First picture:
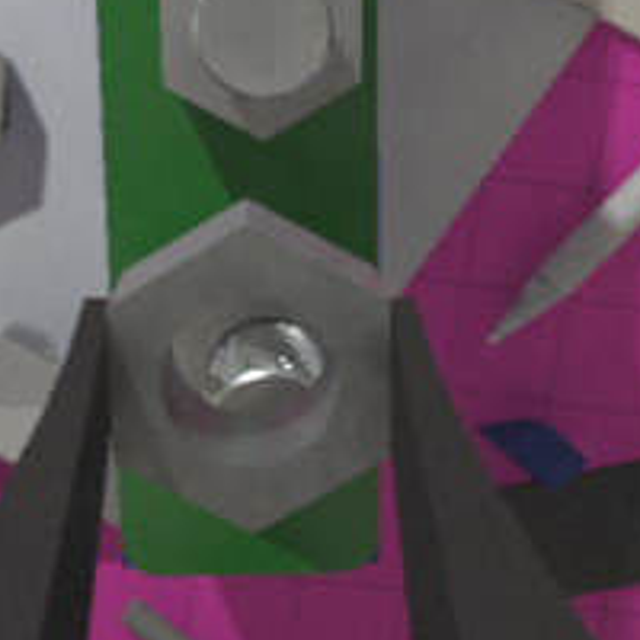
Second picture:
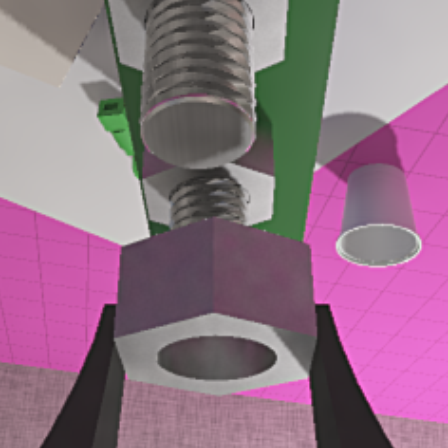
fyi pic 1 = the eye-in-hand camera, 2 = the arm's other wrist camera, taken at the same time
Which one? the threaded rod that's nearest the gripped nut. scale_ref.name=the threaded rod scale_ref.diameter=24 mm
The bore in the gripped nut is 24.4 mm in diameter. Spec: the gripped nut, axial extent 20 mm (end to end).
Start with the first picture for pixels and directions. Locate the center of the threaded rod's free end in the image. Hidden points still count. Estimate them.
x=271, y=434

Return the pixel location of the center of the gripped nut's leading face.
x=249, y=338

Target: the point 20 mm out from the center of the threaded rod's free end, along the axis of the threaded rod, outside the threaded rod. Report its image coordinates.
x=273, y=483

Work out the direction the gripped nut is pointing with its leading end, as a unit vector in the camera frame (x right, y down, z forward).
[0.00, -0.17, 0.98]

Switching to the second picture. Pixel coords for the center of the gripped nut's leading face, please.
x=216, y=270

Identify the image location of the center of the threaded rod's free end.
x=197, y=137

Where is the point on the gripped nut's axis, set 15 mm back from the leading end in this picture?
x=216, y=334

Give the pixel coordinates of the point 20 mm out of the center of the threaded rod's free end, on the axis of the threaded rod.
x=196, y=221

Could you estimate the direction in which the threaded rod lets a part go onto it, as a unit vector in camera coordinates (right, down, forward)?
[0.00, -0.86, 0.51]

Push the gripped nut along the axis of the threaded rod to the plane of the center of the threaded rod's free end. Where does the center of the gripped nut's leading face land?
x=216, y=200

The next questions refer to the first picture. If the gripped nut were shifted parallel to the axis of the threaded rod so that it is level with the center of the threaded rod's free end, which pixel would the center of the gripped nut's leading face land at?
x=249, y=307

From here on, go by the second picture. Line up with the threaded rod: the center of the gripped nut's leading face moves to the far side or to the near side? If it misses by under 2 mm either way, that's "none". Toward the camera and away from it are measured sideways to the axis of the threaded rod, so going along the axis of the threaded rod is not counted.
Near side

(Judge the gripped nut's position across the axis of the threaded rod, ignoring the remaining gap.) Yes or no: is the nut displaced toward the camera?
No

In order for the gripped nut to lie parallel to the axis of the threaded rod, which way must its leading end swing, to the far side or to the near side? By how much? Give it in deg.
0.0°

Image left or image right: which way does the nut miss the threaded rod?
Image right

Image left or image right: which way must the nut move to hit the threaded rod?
Image left
